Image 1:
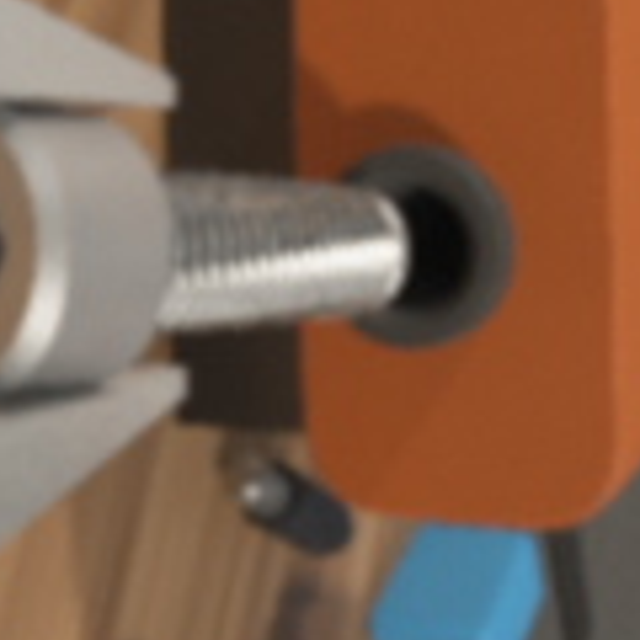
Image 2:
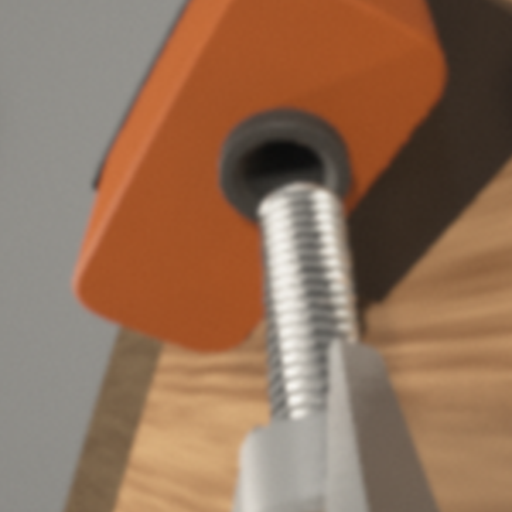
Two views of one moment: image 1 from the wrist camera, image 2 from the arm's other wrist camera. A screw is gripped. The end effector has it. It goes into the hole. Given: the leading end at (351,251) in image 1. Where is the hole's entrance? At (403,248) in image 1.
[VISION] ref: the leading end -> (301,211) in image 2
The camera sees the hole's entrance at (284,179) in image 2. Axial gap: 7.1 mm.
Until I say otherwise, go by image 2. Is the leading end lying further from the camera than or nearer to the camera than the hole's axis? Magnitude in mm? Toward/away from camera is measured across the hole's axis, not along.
2.1 mm further

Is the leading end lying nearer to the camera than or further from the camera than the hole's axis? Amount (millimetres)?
2.1 mm further

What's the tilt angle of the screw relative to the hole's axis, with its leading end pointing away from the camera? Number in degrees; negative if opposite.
-7

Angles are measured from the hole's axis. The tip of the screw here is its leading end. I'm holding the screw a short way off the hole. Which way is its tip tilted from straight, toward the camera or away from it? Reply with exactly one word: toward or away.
toward
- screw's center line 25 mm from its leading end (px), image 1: (228,251)
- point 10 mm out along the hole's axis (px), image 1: (370,255)
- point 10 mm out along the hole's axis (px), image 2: (284,213)
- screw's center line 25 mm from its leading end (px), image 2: (310,319)
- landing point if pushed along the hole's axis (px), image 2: (301,187)
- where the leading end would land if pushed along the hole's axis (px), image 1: (375,247)
